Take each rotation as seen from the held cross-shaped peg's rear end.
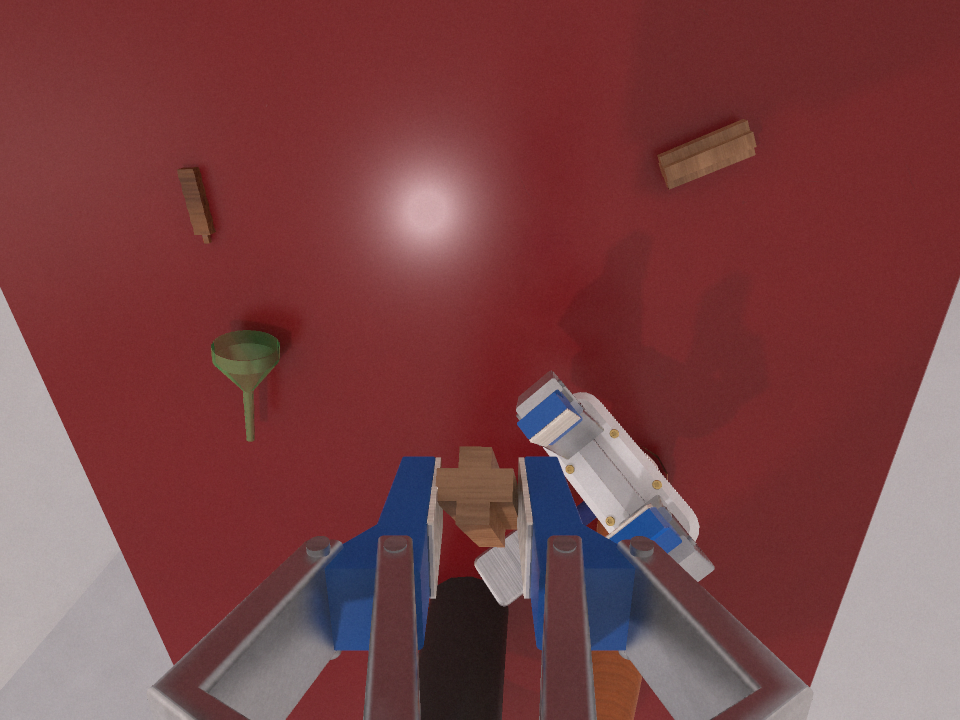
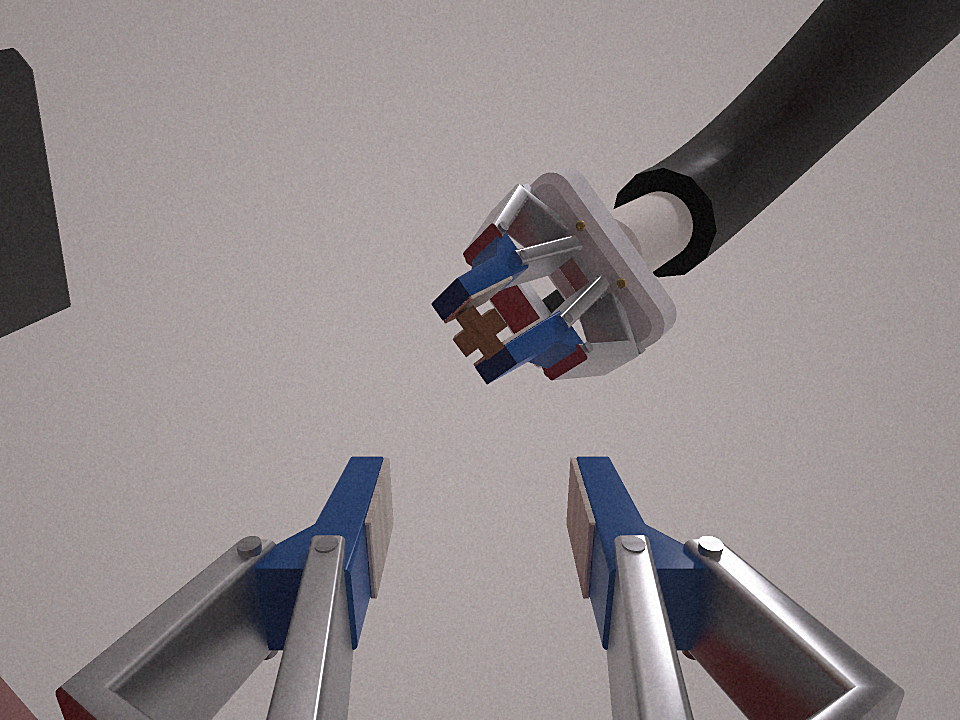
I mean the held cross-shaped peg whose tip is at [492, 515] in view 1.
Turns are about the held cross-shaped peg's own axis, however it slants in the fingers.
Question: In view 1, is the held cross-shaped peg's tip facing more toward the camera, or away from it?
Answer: away

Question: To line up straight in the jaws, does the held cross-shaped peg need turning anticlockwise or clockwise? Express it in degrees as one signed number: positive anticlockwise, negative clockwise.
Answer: 2
